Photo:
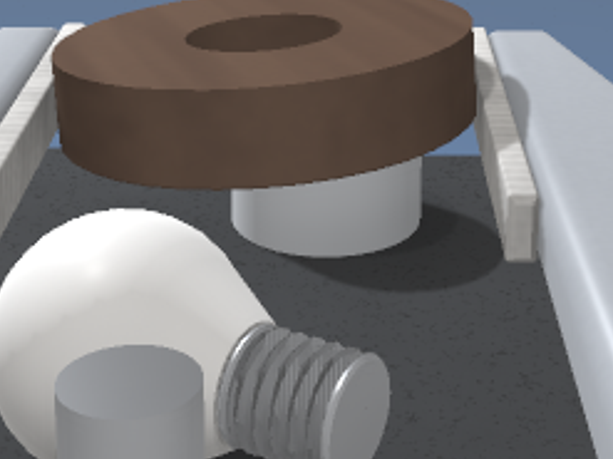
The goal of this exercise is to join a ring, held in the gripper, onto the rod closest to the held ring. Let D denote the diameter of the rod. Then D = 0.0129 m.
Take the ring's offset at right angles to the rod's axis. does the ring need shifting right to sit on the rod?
no
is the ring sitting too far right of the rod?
yes
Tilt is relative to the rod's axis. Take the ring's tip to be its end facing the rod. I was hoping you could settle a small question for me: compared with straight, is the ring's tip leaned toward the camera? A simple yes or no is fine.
Yes
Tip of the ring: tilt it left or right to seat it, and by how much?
Left by 4°
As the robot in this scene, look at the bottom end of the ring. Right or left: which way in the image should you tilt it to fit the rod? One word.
left
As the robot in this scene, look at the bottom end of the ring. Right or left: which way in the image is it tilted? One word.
right
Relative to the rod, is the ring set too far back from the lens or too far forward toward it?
Too far back from the lens, 1 mm.
